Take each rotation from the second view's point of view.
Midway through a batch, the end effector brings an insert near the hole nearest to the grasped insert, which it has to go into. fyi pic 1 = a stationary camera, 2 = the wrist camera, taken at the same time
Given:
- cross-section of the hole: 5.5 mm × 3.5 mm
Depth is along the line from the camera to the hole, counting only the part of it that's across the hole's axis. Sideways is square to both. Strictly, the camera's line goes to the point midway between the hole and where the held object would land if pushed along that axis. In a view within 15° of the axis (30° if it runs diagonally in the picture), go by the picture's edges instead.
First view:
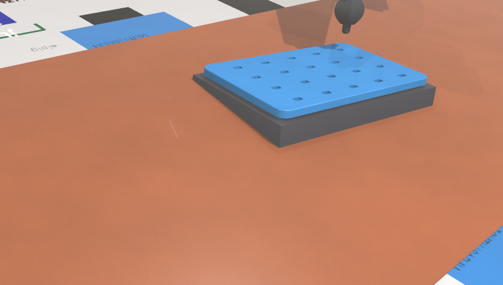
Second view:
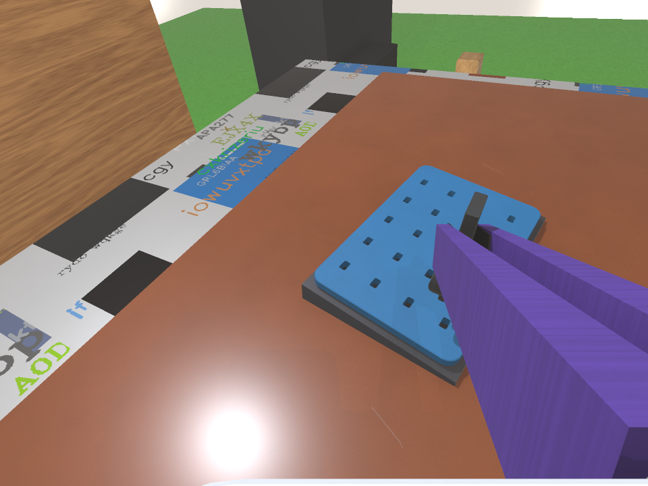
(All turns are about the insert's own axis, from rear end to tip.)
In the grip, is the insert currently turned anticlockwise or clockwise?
Clockwise
